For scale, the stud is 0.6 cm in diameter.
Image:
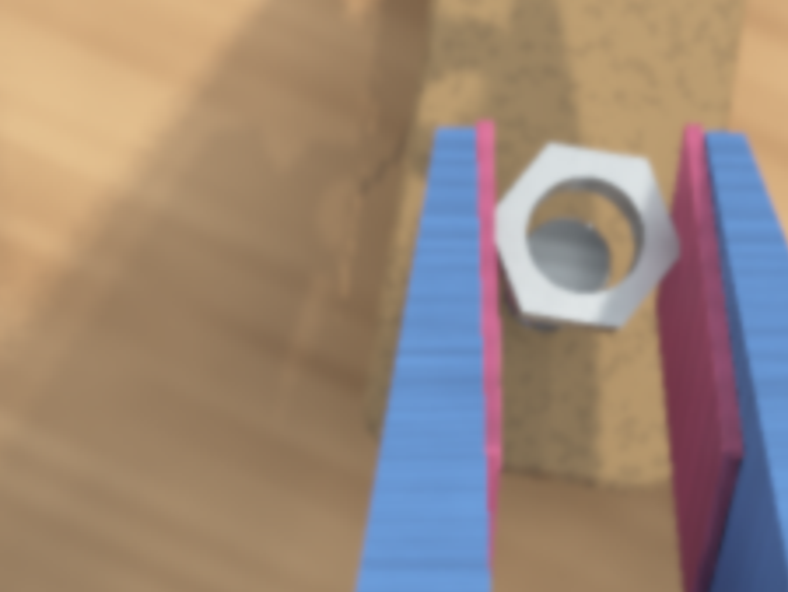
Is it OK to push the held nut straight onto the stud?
Yes. It's lined up and straight, so slide it straight on.

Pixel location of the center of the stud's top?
(566, 262)

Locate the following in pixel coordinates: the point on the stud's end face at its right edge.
(612, 262)

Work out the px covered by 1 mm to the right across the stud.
15.9

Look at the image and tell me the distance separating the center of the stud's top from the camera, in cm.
11.8 cm

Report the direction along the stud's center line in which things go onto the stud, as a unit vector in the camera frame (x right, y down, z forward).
[0.00, 0.11, 0.99]

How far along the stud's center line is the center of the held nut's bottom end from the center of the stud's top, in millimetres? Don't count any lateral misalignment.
Unclear when looking along the axis: roughly 6 to 19 mm. A look from the side would settle it.

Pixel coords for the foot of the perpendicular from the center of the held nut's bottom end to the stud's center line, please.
(577, 247)

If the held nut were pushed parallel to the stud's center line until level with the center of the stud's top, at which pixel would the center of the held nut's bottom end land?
(565, 261)
